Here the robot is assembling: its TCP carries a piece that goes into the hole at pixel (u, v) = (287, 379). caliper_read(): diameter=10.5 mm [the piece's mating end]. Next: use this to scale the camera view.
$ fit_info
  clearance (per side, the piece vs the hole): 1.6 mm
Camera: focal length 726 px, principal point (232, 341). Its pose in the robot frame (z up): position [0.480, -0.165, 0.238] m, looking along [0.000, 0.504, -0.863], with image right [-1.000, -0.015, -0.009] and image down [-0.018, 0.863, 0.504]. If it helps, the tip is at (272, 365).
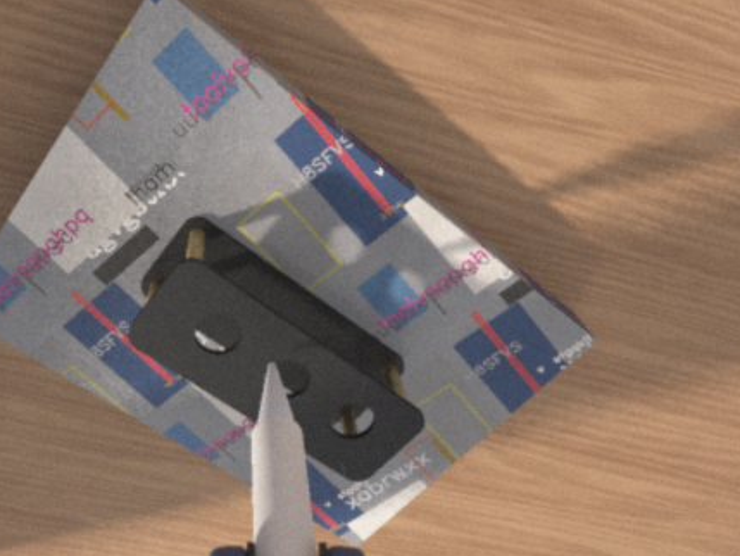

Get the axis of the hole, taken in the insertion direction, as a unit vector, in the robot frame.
[0.00, 0.00, -1.00]

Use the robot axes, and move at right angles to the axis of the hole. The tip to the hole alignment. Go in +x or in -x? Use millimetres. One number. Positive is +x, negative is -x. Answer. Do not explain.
-5.3

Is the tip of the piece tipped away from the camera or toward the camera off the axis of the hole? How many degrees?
0.0°

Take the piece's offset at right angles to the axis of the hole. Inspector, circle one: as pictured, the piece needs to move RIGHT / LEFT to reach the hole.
Right

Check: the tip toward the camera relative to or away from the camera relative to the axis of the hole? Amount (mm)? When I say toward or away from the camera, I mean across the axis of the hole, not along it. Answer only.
Toward, 9.3 mm

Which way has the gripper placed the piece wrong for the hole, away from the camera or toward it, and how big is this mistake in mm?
Toward the camera, 9.3 mm.

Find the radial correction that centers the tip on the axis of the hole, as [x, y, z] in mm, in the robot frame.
[-5.3, 8.7, 0.0]

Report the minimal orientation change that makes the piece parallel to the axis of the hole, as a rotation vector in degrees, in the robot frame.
[0, 0, 0]
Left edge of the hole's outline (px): (264, 381)
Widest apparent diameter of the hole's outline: 46 px
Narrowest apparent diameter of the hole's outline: 38 px
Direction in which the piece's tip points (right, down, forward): [0.01, -0.50, 0.86]
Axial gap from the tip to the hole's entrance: 5.8 mm
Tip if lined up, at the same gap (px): (288, 390)
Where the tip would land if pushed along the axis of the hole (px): (271, 354)
